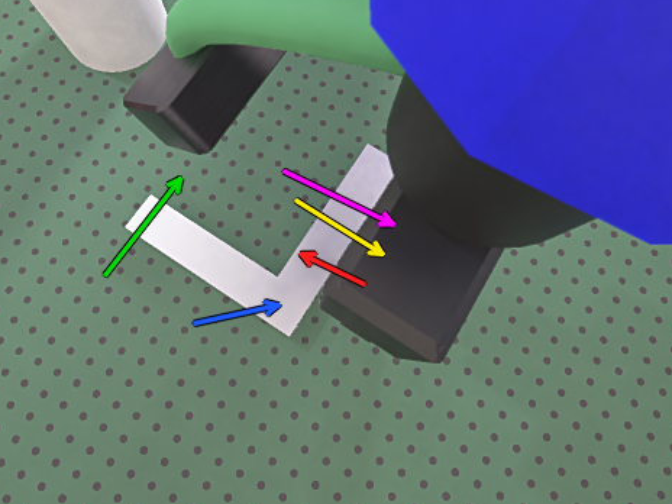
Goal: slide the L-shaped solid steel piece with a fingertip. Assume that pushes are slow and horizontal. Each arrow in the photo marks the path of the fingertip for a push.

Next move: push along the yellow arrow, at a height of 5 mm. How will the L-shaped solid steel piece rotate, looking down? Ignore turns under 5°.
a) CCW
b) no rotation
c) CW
c
